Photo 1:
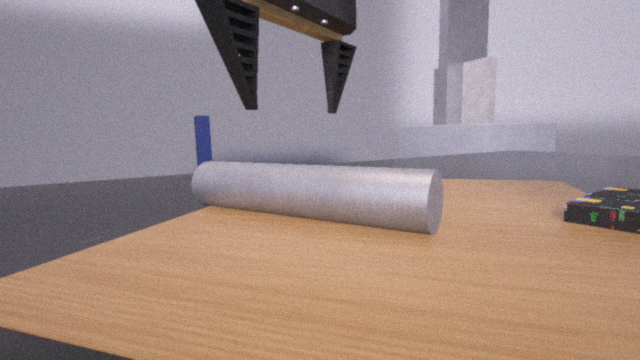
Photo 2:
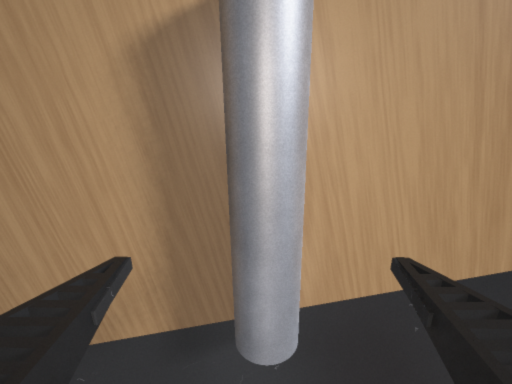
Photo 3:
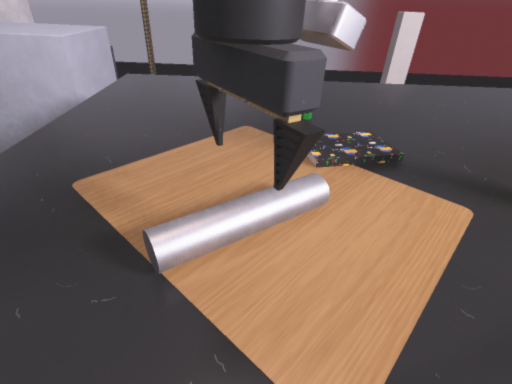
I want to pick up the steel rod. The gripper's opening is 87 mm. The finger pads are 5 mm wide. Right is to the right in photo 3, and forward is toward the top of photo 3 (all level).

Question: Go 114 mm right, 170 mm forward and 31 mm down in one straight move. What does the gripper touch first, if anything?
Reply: Nothing
